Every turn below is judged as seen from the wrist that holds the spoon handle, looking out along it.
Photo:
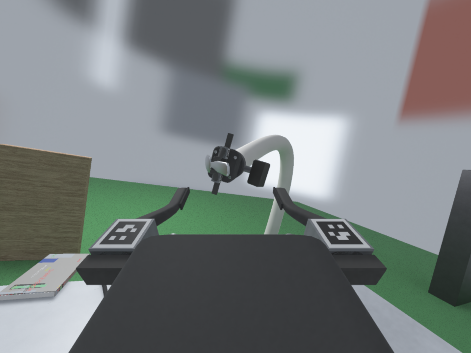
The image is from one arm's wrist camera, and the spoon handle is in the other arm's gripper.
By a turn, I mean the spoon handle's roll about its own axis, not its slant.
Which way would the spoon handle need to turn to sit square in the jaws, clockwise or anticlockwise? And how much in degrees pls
anticlockwise, 17 deg
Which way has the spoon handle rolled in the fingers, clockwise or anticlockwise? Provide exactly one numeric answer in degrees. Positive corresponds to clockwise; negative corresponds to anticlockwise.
17
